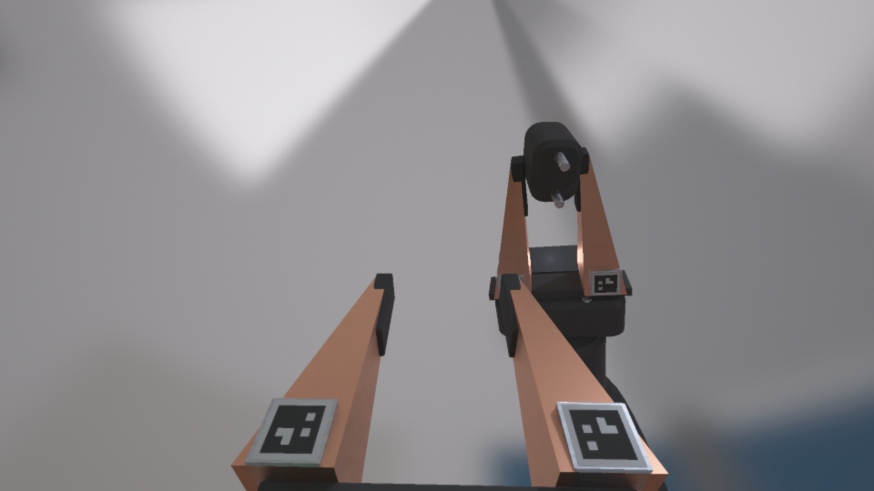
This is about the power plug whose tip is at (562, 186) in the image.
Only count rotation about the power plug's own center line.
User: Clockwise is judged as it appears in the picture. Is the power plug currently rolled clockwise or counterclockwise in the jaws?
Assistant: Clockwise

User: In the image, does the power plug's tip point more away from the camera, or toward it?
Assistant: Toward

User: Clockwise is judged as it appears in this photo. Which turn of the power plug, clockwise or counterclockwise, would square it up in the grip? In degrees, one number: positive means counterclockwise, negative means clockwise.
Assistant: 9.2

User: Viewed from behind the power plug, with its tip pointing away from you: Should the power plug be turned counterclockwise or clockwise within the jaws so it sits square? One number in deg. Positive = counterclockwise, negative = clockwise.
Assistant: -9.2

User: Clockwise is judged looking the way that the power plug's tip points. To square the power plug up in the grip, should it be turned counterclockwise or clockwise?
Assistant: Clockwise
